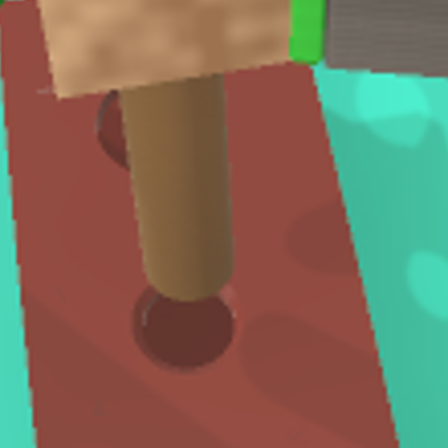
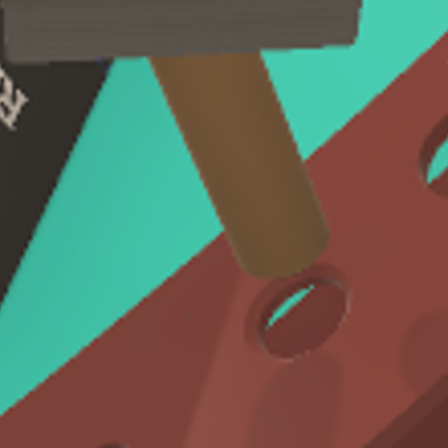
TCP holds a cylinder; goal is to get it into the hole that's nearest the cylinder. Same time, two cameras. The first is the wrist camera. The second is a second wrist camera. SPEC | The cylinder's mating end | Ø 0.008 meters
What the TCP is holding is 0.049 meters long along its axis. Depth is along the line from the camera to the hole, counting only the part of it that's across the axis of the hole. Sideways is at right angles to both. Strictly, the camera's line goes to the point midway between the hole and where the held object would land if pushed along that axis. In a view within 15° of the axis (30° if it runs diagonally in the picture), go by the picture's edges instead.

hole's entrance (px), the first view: (188, 321)
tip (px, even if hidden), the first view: (189, 268)
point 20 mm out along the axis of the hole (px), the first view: (177, 232)
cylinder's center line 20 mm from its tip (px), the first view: (175, 120)
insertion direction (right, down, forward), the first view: [0.06, 0.60, 0.80]
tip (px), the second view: (286, 251)
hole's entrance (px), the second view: (296, 310)
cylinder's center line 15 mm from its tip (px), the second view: (227, 111)
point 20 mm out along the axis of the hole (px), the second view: (177, 164)
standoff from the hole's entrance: 0.67 cm
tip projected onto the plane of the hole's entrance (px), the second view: (322, 296)
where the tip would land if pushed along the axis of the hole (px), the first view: (192, 296)
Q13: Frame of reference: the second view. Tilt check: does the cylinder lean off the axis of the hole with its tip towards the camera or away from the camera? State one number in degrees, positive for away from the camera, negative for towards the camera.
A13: 0
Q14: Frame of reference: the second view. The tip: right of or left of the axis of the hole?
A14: right
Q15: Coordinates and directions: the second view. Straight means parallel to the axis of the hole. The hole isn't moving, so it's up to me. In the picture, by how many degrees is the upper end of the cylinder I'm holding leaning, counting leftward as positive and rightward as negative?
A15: -12°
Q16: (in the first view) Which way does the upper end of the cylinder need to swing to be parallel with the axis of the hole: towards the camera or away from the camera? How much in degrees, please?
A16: 12 degrees towards
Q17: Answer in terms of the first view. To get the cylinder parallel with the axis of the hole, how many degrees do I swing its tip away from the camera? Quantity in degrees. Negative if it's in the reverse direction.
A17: 12
